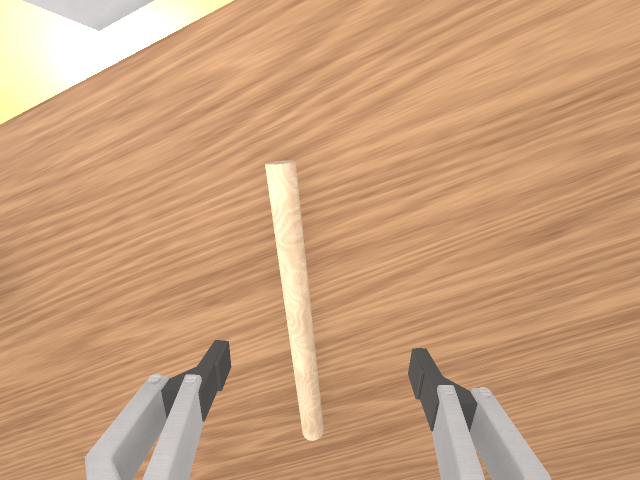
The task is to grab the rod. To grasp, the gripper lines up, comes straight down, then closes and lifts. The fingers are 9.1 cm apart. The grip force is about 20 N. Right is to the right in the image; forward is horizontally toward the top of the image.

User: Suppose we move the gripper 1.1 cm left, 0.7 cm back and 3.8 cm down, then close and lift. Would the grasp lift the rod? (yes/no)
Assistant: no

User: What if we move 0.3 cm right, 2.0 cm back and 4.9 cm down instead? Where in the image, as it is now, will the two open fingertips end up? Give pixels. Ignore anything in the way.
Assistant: [259, 327] and [393, 333]

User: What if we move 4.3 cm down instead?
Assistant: [250, 306] and [392, 312]

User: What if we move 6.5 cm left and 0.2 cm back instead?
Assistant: [106, 354] and [281, 361]

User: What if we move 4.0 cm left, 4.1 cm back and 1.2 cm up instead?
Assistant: [155, 432] and [329, 439]
